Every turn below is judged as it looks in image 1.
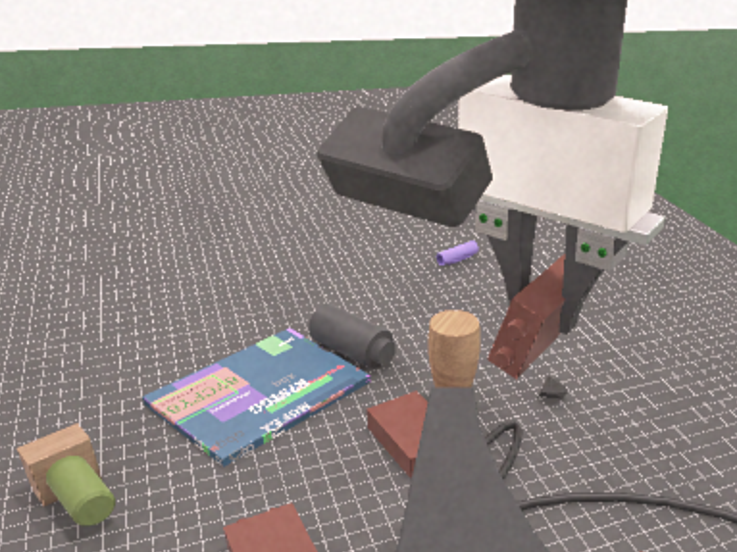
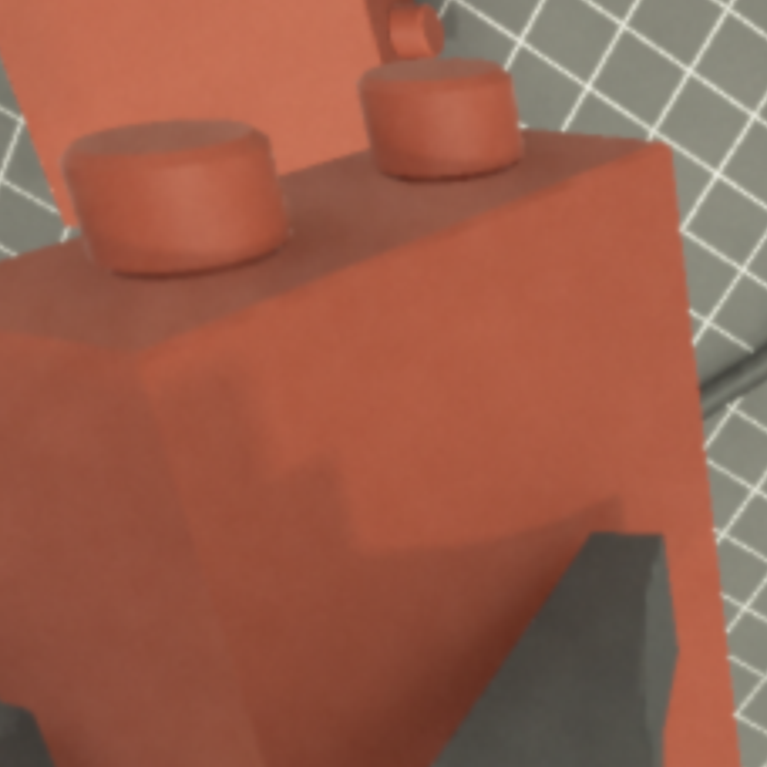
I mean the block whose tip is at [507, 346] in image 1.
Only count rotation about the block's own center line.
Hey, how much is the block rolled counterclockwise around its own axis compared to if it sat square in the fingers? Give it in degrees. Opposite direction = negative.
-17.3
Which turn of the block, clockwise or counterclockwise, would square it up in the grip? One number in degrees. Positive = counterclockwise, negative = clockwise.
+17.3
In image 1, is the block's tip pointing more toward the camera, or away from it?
toward
